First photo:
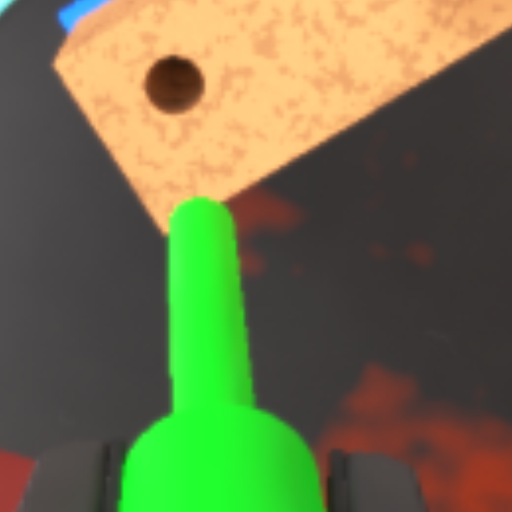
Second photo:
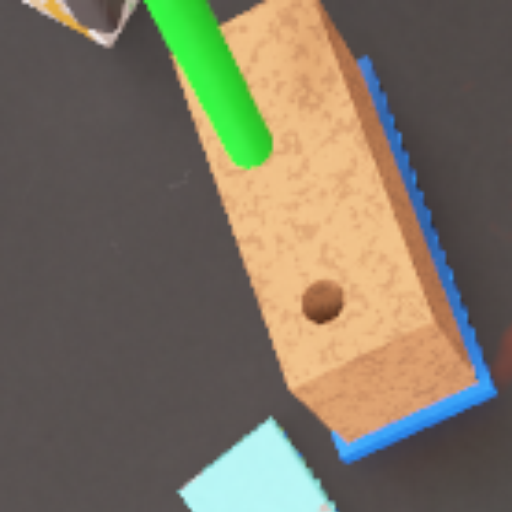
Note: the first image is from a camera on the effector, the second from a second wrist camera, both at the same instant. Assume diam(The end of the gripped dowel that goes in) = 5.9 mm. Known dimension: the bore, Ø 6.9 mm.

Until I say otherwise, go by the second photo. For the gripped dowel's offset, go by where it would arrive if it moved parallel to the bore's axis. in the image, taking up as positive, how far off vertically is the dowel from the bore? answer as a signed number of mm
+3.3 mm
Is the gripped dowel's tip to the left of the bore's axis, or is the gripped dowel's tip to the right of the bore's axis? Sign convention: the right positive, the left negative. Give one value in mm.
+4.7
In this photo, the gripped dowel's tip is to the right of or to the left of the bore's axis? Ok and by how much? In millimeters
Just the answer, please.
Right, 4.7 mm
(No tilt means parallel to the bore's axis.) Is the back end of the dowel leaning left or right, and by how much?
Right, 6°
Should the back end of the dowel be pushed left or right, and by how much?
Left, 6°
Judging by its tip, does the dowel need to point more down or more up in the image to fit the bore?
up
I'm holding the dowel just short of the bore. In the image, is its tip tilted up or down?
Down
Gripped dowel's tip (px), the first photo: [201, 227]
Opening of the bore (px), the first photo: [174, 85]
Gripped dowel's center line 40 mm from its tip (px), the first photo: [216, 441]
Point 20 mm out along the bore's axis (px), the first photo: [165, 126]
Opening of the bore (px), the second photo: [323, 301]
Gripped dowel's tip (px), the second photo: [250, 146]
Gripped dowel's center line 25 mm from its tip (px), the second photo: [193, 34]
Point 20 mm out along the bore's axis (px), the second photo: [276, 248]
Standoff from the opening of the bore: 42.5 mm
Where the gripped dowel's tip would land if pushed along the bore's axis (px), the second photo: [353, 275]
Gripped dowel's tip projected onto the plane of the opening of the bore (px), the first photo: [212, 119]
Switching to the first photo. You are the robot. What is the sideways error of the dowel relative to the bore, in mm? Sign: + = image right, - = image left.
+4.2 mm
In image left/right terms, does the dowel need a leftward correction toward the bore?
Yes
